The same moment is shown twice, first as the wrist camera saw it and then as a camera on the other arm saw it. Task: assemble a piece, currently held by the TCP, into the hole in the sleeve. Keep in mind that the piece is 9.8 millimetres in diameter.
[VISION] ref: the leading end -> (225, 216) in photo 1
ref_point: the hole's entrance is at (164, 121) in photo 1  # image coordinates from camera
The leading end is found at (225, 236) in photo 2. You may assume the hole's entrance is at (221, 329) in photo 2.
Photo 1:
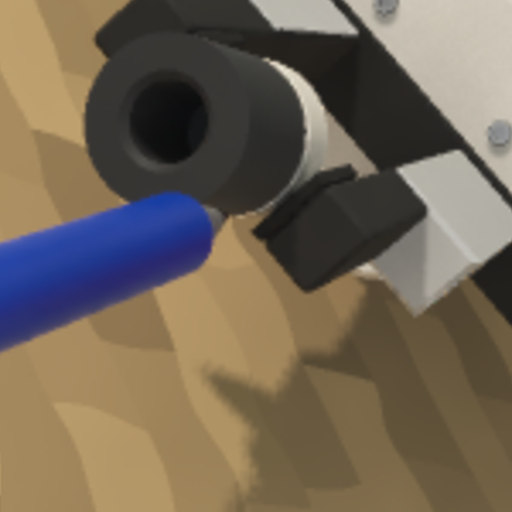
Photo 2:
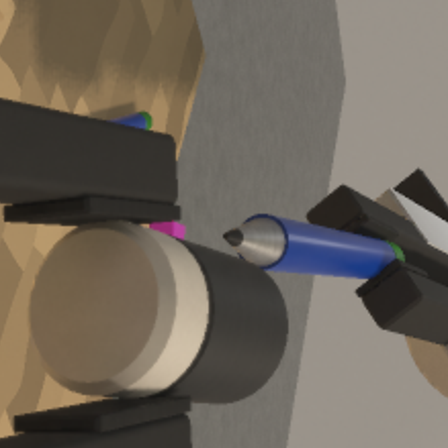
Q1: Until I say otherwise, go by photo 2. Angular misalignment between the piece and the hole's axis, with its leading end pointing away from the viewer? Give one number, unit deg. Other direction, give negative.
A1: -8
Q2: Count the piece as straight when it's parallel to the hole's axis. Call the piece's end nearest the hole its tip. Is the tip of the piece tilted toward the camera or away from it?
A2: toward
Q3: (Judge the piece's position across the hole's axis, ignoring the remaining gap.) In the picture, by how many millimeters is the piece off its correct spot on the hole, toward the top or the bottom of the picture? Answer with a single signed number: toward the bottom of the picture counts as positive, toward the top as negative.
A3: -14 mm
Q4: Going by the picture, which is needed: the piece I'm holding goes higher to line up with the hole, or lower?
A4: lower
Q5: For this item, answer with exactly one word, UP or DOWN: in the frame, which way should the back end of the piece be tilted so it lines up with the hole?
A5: DOWN
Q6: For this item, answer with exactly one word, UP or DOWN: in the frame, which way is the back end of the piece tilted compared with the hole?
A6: UP
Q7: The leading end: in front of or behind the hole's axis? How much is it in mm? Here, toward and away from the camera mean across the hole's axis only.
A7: behind, 5 mm
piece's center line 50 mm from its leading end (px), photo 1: (41, 282)
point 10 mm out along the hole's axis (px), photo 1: (132, 114)
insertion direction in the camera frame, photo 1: [0.42, 0.03, 0.91]
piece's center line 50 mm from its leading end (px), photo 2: (321, 251)
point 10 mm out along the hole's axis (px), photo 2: (251, 335)
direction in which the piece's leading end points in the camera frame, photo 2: [-0.30, -0.05, -0.95]
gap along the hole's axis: 2 mm
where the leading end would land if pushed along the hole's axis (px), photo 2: (218, 233)
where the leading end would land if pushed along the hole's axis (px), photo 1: (231, 216)
